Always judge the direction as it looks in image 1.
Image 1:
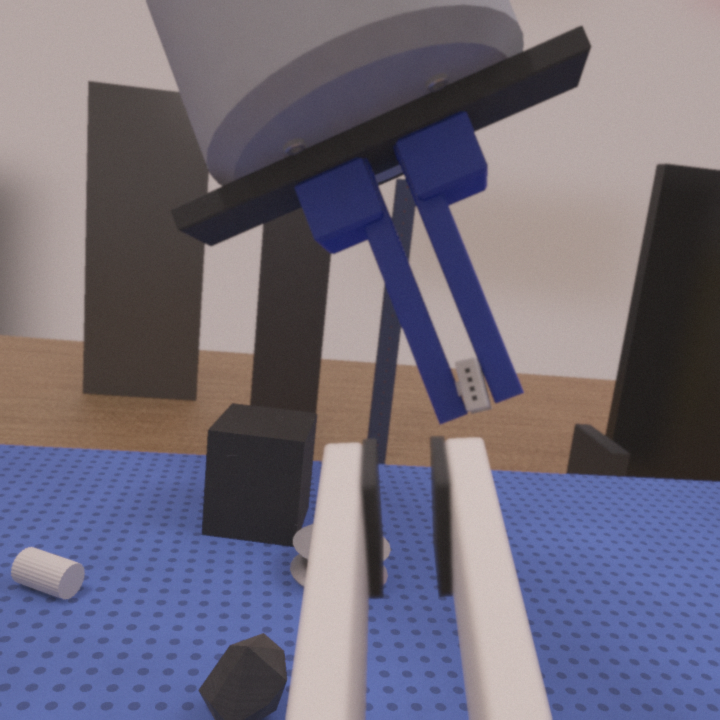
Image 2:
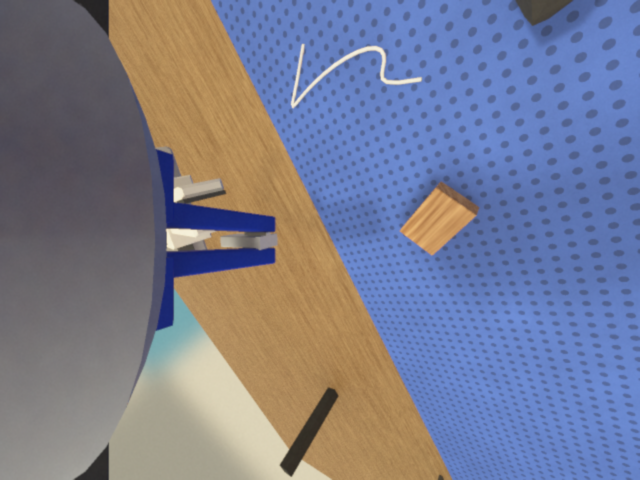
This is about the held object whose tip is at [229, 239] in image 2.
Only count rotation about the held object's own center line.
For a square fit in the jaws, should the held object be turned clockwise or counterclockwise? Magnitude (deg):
counterclockwise, 7 deg
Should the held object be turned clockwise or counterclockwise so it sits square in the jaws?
counterclockwise
